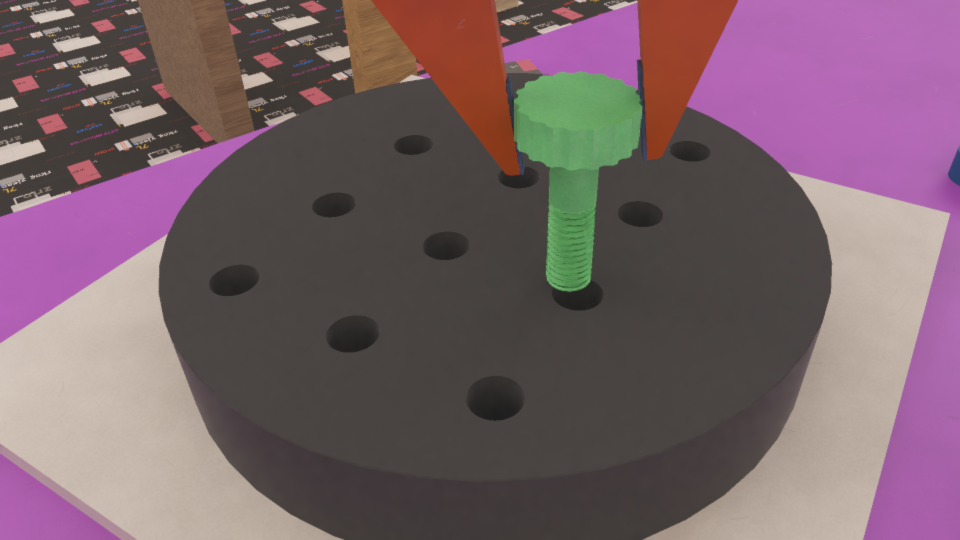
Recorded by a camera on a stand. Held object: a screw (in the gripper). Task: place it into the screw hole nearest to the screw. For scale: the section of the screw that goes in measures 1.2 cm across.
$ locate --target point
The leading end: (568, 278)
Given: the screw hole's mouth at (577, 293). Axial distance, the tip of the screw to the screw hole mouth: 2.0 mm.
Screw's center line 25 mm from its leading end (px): (572, 200)
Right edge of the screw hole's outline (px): (603, 295)
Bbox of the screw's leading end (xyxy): [546, 264, 590, 292]
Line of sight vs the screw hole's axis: 49 deg
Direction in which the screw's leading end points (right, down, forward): [0.03, 0.78, 0.62]
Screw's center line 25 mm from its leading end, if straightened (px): (572, 200)
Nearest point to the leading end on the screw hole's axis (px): (577, 287)
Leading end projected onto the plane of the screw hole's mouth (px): (567, 283)
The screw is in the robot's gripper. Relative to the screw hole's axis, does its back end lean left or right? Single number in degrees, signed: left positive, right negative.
0
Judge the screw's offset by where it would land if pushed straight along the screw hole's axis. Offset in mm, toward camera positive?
-3.7 mm
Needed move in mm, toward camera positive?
3.7 mm
